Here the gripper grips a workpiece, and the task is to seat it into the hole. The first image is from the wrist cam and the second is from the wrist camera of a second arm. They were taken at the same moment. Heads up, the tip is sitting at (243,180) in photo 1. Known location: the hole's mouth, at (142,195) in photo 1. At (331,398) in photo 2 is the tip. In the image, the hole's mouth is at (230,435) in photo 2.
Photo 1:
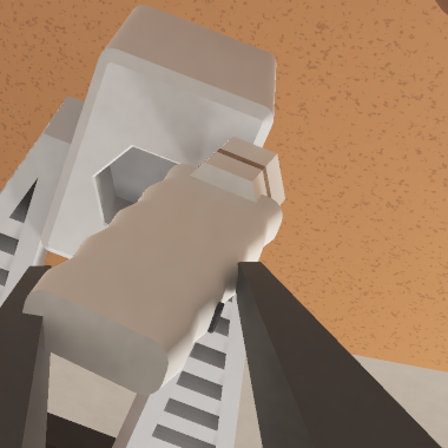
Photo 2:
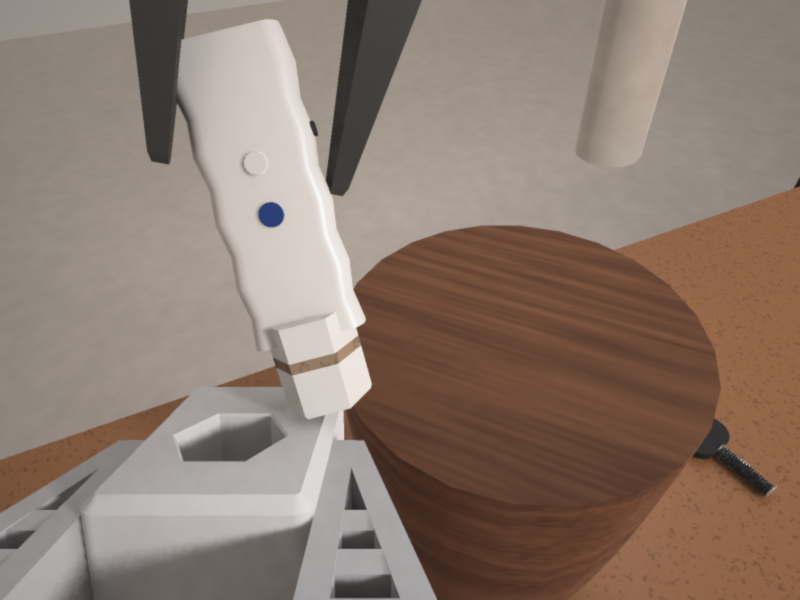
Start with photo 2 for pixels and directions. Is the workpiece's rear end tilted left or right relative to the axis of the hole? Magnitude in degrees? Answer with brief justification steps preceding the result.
Tip at (331,398)
50 mm back along its center line: (231,65)
If it were straight, that would be at (320,56)
The difference has a component of 89.6 px left
At about 7.58 px/mm, that's 89.6 / 7.58 = 11.8 mm
Its rear end leans asin(11.8 / 50) = 14° that way, so its tip points right
Final answer: Left, 14°
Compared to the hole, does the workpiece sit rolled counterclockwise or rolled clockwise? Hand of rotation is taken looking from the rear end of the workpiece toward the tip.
Counterclockwise
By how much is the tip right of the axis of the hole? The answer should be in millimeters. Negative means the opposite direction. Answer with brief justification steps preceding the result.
Tip at (331,398), hole at (230,435)
Gap along the axis ≈ 1.7 mm
Pushed straight in, it lands at (331,408)
Its miss has a component of 101.8 px right
Scale that way ≈ 6.86 px/mm
Offset = 101.8 / 6.86 = 14.8 mm
Final answer: 14.8
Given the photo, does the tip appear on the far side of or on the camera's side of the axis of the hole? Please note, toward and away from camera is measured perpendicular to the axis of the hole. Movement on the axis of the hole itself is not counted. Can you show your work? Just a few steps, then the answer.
Photo 2: tip at (331,398), hole at (230,435)
Photo 1: tip at (243,180), hole at (142,195)
Let g be the gap along the axis, d the offset away from photo 2's camera, and s the offset to the right in photo 2
s ≈ 14.8 mm
In photo 2 it looks 3.3 mm out along the axis: 0.9 g + 0.44 d - 0.05 s = 3.3
In photo 1 it looks -7.3 mm out along the axis: 0.41 g - 0.89 d - 0.2 s = -7.3
Solving: g = 1.7 mm, d = 5.7 mm
Final answer: Far side
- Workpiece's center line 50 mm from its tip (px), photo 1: (107,326)
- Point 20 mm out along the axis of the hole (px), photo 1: (120,253)
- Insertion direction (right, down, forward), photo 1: [0.17, -0.48, 0.86]
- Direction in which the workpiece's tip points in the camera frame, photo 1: [0.39, -0.40, 0.83]
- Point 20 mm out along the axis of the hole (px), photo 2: (219,297)
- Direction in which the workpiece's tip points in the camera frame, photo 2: [0.24, 0.94, 0.23]
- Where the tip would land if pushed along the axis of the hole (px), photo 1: (244,175)
